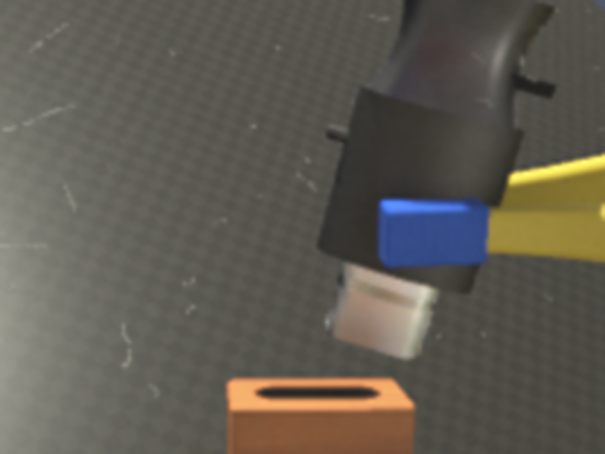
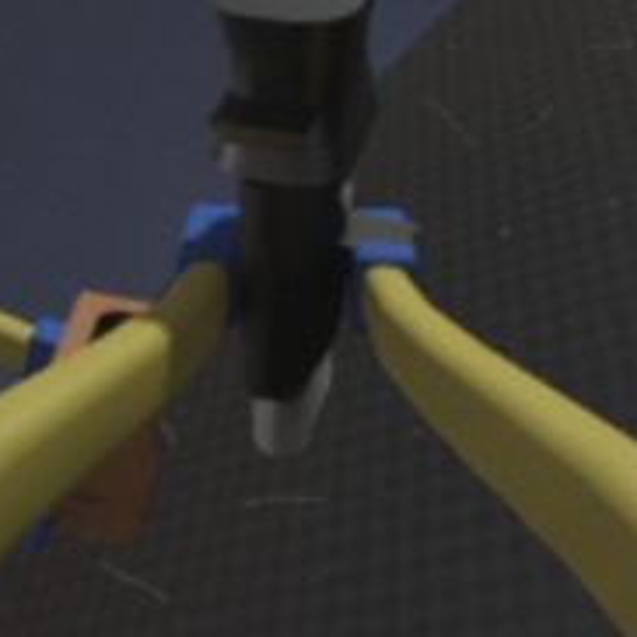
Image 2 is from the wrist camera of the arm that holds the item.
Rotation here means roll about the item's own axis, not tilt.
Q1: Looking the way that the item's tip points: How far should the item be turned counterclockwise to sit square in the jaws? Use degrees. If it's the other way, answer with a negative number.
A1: +15
